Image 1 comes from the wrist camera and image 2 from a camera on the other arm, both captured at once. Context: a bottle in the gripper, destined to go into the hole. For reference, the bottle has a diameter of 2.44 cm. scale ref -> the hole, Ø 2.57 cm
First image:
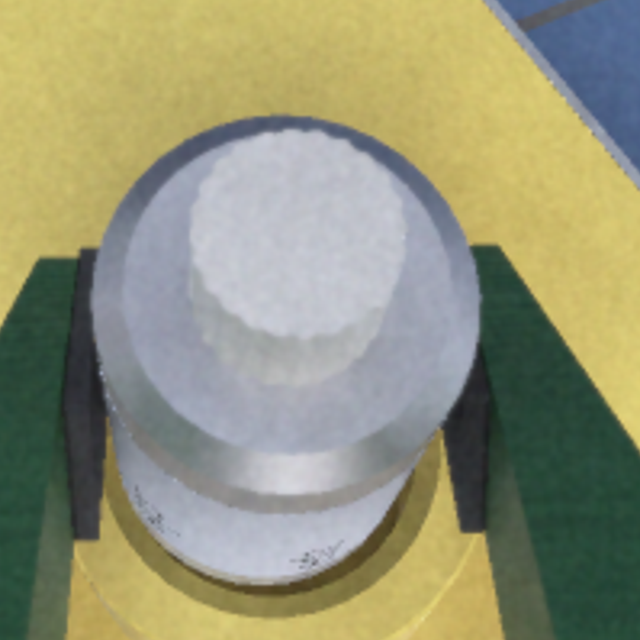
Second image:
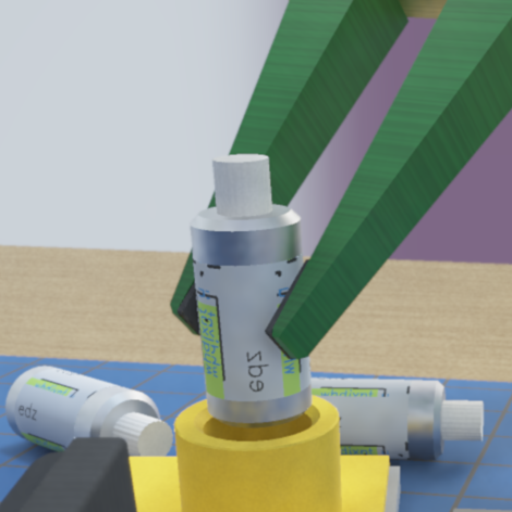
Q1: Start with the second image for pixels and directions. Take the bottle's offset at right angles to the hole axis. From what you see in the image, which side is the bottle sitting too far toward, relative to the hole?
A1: The right
